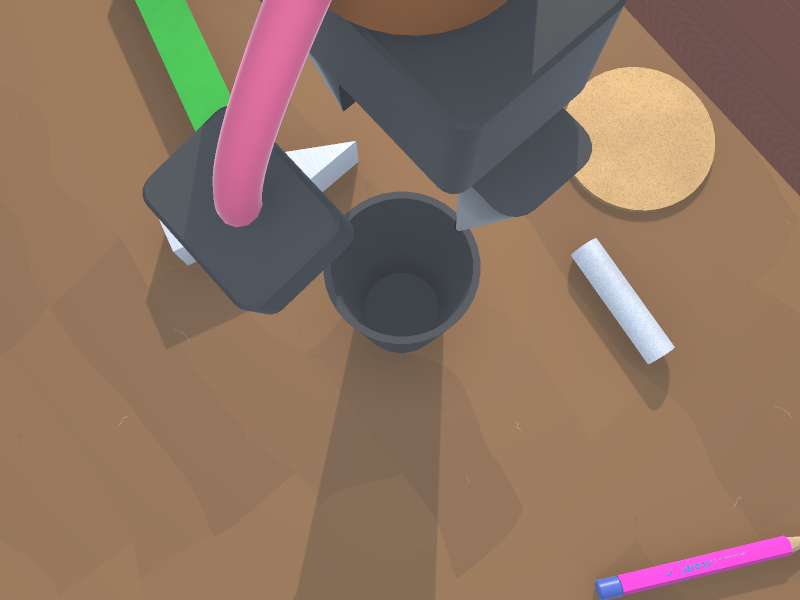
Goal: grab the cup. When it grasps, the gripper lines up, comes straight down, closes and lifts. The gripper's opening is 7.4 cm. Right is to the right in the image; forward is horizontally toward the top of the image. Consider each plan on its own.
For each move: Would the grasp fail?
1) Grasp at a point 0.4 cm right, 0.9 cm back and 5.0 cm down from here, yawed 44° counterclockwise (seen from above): Yes
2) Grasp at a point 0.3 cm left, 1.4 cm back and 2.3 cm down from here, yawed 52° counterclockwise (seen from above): Yes
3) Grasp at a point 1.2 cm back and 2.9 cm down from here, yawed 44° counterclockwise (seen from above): Yes
